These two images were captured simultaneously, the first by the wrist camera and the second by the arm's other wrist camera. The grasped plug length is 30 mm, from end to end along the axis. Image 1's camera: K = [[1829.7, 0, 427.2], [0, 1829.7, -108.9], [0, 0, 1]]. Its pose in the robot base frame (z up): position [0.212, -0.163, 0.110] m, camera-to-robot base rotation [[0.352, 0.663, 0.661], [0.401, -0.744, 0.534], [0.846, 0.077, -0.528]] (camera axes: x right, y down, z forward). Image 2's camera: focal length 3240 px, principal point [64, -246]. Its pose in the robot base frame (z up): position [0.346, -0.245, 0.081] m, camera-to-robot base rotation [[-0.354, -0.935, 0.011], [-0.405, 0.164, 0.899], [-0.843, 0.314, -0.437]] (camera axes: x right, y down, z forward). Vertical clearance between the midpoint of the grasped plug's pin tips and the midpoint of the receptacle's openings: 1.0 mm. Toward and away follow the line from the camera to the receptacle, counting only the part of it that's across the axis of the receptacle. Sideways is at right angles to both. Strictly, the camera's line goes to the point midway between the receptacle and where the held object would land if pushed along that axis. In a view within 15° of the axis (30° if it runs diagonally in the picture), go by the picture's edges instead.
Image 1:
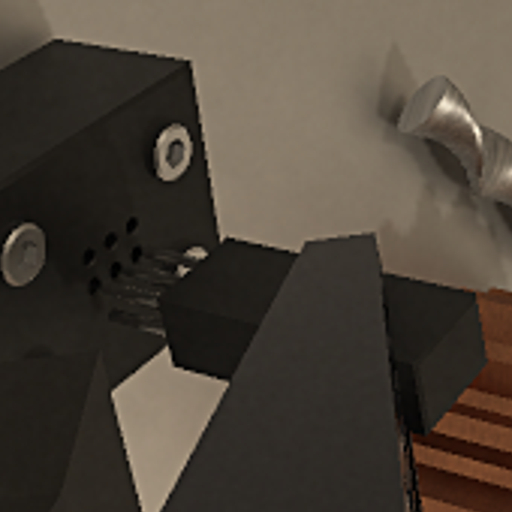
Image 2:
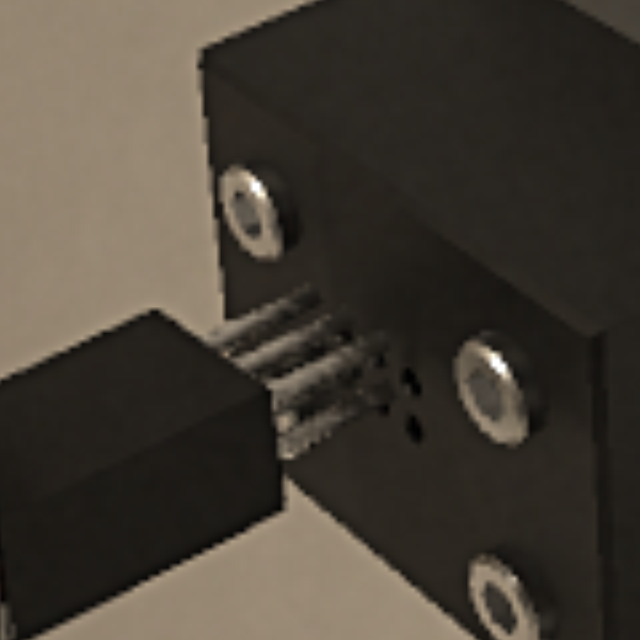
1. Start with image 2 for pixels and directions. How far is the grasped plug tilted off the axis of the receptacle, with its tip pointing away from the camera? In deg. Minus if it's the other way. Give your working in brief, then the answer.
If it were straight, the grasped plug would be seen about 64° from end-on
It's seen about 64° from end-on
Its tail end leans 64 - 64 = 0°
=> 0
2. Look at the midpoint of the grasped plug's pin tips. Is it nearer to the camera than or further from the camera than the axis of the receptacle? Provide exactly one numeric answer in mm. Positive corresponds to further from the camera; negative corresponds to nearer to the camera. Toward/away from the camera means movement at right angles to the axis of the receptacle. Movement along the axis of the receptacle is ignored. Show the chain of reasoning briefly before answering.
Image 2: tip at [352, 342], receptacle at [376, 378]
Image 1: tip at [130, 283], receptacle at [114, 255]
Let g be the gap along the axis, d the offset away from image 2's camera, and s the offset downward in image 2
s ≈ -1.8 mm
In image 2 it looks 0.3 mm out along the axis: 0.89 g + 0.45 d = 0.3
In image 1 it looks 1.7 mm across the axis (down is positive): -0.98 d - 0.19 s = 1.7
Solving: g = 1.0 mm, d = -1.4 mm
=> -1.4
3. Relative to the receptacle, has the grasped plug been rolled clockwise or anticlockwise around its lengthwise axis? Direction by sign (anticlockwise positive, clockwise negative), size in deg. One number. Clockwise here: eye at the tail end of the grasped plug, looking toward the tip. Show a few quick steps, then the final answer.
Across its tip, its midline runs from [347, 310] to [356, 373]
Matched to the receptacle, that would run from [349, 312] to [354, 372]
So it's rolled about 4° anticlockwise
=> 4
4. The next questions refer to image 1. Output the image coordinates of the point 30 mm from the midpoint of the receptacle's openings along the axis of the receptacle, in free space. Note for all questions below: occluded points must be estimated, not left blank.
[439, 334]
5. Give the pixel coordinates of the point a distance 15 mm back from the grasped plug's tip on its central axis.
[283, 321]
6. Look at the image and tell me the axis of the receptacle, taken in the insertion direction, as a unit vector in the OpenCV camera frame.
[-0.85, -0.08, 0.53]
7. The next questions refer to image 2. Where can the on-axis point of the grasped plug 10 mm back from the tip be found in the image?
[162, 435]
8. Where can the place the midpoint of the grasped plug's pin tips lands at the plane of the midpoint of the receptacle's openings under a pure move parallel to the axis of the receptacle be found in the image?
[370, 333]
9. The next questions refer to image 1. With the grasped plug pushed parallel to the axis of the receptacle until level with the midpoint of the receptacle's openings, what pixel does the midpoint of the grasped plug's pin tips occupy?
[120, 280]
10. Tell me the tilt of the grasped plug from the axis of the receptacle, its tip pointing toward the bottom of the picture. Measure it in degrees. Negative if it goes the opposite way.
0
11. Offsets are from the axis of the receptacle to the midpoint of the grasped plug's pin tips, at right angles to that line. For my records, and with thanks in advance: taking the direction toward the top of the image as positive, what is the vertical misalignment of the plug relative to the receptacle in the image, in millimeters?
-1.7 mm
